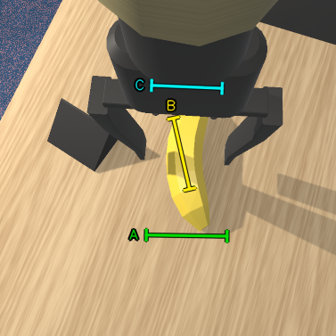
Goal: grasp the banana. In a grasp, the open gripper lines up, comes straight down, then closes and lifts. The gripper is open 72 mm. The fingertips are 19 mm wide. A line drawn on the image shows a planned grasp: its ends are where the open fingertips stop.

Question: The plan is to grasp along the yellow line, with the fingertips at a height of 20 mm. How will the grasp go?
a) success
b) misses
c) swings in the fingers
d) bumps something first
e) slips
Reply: d
